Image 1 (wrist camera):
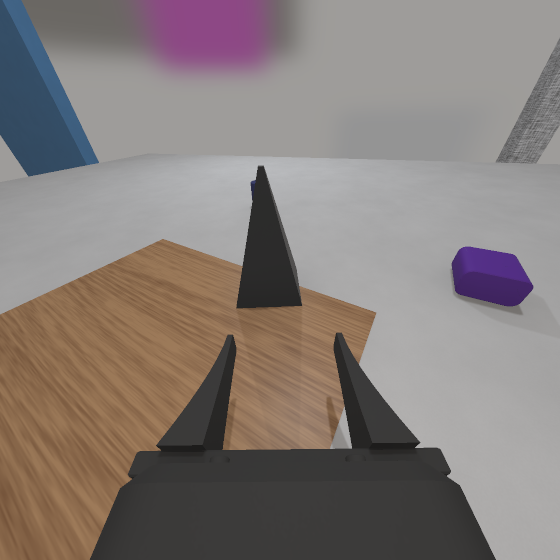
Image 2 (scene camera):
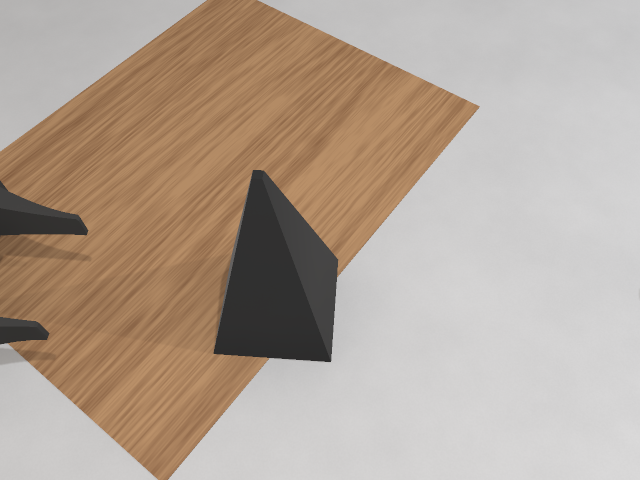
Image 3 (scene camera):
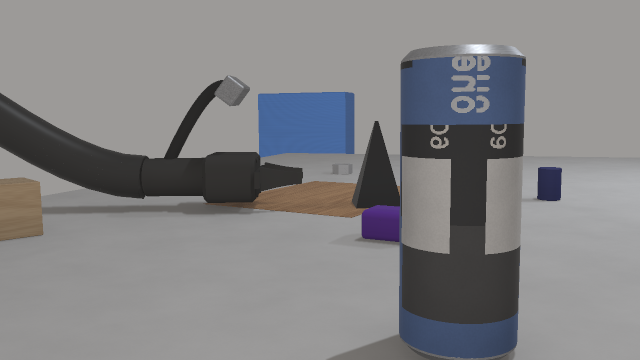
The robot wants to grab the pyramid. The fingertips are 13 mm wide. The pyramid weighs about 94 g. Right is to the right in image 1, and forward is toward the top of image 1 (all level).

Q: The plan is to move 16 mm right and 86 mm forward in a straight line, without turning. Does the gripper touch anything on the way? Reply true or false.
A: true
